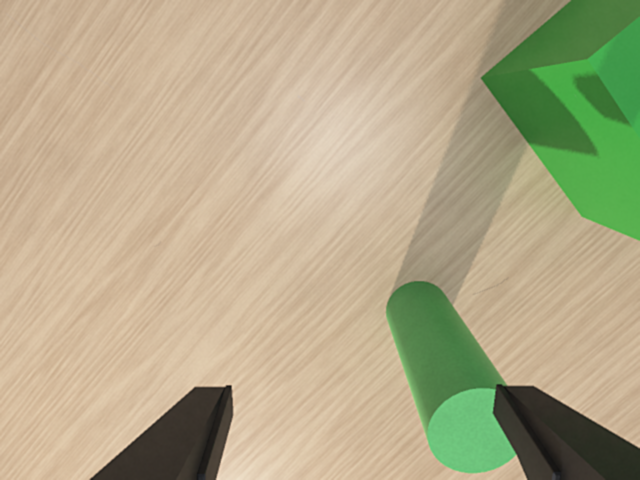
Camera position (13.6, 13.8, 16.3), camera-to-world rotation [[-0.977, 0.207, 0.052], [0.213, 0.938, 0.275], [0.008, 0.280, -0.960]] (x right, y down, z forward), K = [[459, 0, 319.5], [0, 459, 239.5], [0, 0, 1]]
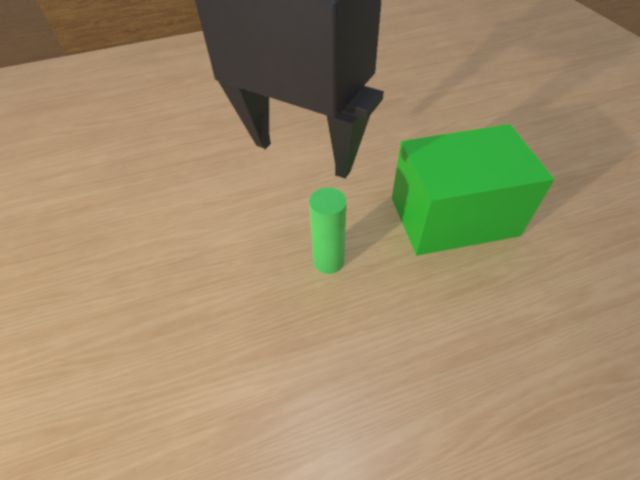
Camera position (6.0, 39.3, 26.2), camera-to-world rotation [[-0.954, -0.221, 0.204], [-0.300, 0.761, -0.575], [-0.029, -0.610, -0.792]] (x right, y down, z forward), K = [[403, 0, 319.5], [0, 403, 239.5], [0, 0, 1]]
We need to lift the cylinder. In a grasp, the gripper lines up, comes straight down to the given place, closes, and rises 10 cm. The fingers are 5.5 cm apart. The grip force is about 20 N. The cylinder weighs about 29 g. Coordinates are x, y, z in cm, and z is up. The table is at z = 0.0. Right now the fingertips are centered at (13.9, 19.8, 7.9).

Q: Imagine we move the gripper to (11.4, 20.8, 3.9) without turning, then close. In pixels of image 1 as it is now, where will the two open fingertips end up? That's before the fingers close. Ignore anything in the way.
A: (346, 329) and (530, 329)

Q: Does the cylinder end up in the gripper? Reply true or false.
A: true

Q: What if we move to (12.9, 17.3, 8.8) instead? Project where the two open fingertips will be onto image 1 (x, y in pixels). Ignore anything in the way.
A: (238, 296) and (549, 296)

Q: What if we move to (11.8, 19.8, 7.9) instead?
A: (331, 380) and (594, 379)

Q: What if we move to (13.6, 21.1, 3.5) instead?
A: (276, 345) and (454, 344)

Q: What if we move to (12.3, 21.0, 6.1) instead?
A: (319, 380) and (535, 380)

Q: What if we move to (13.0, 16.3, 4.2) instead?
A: (256, 197) and (463, 197)
